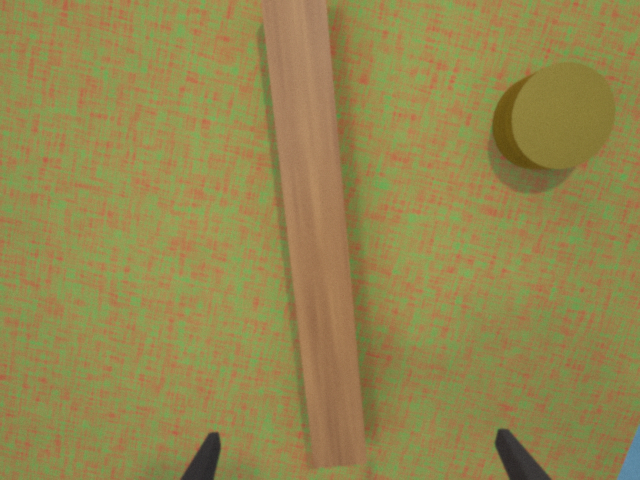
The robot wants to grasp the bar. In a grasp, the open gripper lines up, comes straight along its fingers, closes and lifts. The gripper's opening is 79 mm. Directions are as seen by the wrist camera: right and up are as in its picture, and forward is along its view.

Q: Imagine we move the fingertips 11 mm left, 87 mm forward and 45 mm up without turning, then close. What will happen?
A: The fingers miss it, and close on air.
